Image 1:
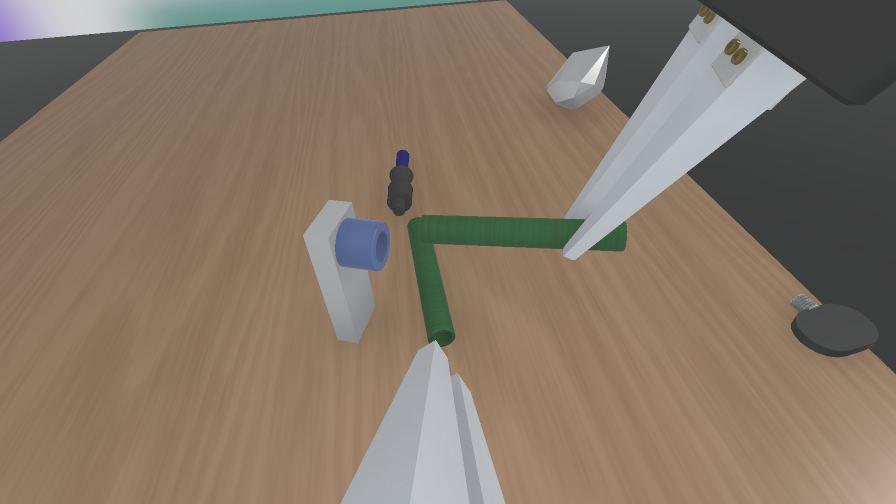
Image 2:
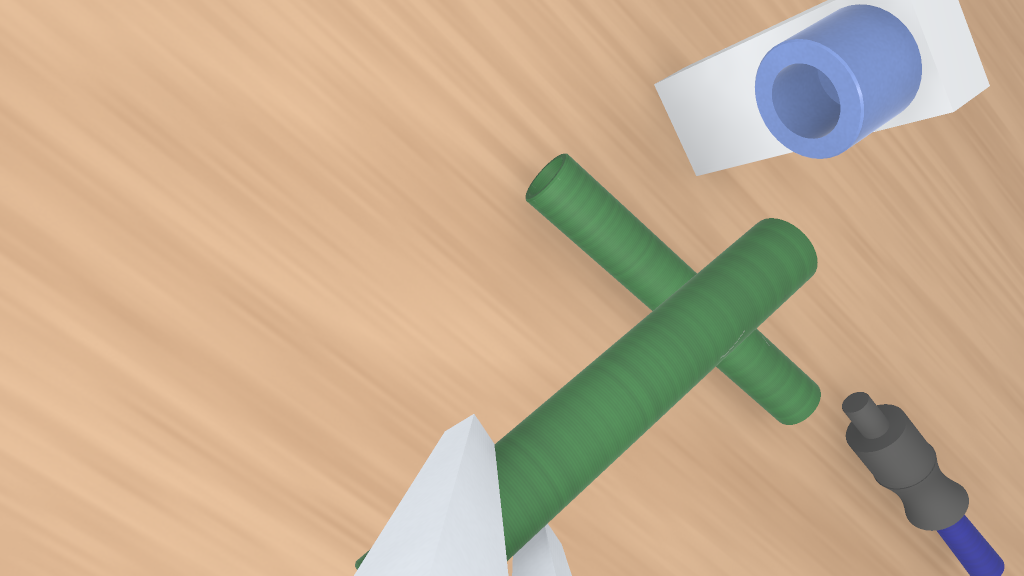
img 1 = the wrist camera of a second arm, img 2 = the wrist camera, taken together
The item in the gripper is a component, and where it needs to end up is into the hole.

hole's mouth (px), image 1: [381, 246]
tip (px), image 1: [423, 229]
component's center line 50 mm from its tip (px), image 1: [513, 232]
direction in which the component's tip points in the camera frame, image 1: [-0.98, -0.04, 0.19]
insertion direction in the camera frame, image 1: [-0.97, -0.12, 0.20]
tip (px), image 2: [783, 250]
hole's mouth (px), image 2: [804, 101]
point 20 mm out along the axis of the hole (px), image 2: [738, 143]
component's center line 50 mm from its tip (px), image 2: [625, 390]
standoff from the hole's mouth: 0.014 m
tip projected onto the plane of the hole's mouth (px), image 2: [824, 220]
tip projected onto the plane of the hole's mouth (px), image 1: [399, 226]
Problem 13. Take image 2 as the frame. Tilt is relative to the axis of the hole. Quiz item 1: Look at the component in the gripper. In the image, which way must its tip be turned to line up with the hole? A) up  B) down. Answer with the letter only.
B
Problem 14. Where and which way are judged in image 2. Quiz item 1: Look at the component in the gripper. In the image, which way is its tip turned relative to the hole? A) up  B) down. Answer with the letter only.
A
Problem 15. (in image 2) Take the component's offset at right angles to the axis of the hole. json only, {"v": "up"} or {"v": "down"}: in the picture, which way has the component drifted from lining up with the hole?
{"v": "down"}
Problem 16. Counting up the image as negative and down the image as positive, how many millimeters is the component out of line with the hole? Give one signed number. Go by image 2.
+23 mm
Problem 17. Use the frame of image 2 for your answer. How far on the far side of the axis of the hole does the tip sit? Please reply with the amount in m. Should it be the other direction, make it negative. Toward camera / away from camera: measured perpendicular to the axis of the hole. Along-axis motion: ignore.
0.015
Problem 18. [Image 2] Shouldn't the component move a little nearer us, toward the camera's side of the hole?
Yes
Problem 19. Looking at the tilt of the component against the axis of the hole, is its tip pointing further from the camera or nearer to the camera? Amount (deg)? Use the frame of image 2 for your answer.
further, 2°
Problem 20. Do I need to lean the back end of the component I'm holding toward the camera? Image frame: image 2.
No.
